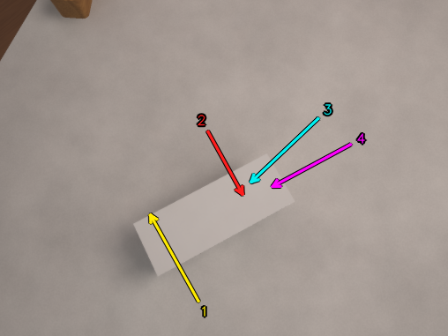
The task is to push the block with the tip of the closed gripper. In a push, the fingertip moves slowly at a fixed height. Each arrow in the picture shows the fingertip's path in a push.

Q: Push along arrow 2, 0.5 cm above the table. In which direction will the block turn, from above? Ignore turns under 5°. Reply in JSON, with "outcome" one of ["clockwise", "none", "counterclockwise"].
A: {"outcome": "clockwise"}

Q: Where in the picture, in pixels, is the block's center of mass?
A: (215, 214)

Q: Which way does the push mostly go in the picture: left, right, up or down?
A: down

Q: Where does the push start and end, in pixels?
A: From (207, 131) to (242, 194)
